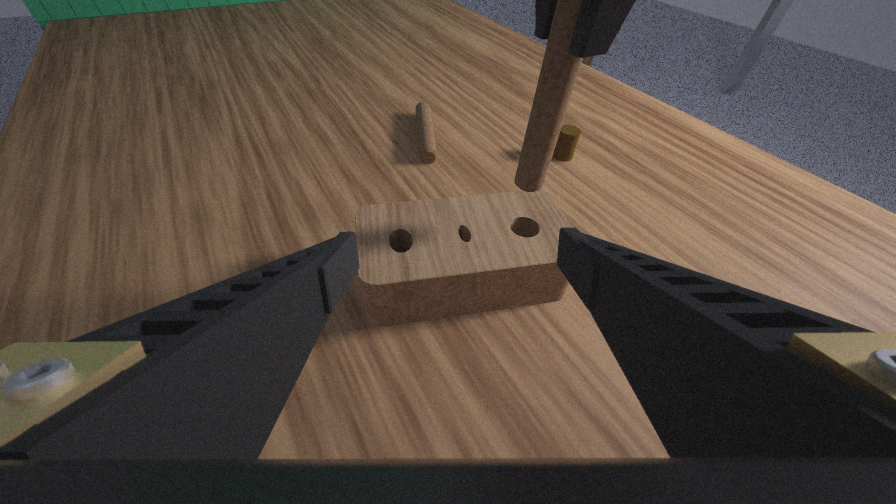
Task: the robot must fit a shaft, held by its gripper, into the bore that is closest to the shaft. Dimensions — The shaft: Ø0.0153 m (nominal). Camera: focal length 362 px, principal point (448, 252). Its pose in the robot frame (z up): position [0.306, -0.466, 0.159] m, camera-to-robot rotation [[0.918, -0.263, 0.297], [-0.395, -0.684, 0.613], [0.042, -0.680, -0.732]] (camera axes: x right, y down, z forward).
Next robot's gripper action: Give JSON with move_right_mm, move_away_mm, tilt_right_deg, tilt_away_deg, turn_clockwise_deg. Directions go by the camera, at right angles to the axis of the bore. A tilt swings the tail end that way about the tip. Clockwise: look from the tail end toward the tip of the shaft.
{"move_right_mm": 4.2, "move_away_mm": -1.5, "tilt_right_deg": -1, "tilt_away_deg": 0, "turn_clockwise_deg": 0}
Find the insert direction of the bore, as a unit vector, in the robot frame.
[0.00, 0.00, -1.00]
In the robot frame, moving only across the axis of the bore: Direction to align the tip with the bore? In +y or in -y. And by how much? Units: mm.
3.8 mm -y
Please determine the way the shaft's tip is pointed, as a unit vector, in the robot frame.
[-0.02, 0.01, -1.00]
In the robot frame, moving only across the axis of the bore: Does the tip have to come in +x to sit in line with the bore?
Yes
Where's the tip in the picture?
(527, 185)
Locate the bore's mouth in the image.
(524, 226)
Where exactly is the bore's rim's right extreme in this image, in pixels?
(539, 230)
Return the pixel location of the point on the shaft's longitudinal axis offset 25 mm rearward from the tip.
(539, 143)
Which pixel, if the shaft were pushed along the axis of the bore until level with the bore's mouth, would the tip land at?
(518, 223)
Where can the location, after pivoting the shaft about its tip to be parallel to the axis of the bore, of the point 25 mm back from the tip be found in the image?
(538, 143)
